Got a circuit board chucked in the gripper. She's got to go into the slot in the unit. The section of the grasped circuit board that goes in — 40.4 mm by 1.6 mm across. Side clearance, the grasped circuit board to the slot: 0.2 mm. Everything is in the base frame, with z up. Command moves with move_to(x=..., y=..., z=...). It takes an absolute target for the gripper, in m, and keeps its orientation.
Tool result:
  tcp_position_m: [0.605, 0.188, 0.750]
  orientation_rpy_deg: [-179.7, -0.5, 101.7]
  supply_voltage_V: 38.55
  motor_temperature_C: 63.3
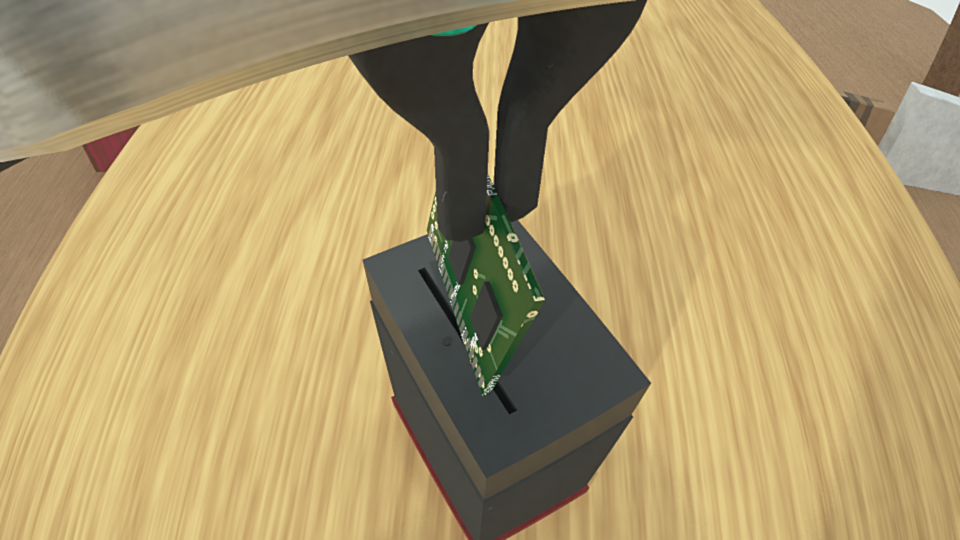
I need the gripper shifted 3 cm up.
move_to(x=0.605, y=0.188, z=0.780)

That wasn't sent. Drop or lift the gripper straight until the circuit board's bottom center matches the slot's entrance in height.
move_to(x=0.605, y=0.188, z=0.744)
